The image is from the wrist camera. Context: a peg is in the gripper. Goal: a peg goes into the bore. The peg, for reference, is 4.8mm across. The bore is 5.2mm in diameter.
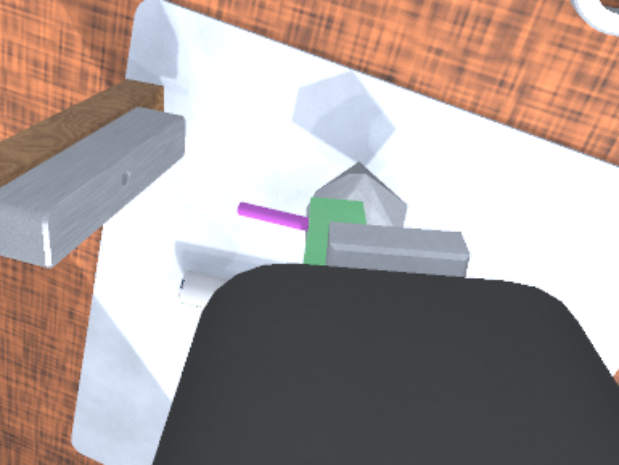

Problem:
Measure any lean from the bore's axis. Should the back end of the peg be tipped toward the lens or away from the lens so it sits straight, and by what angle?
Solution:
Away from the lens, 7°
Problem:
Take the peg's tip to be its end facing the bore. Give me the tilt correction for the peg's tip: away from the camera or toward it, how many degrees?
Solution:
Toward the camera, 7°
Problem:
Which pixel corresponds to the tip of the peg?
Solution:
[240, 208]
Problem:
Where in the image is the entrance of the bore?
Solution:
[125, 178]
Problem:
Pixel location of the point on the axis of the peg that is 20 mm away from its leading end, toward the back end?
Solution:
[293, 221]
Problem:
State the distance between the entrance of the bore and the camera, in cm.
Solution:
23.4 cm
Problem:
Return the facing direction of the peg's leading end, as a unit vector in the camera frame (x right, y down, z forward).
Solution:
[-0.92, -0.21, 0.32]
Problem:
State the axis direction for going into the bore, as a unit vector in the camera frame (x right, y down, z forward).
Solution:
[-0.96, -0.21, 0.19]
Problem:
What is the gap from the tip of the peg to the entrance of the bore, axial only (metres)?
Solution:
0.0455 m
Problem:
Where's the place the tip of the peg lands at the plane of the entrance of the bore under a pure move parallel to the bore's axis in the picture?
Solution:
[121, 181]
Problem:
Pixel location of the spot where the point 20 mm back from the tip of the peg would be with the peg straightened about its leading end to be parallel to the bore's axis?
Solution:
[295, 220]
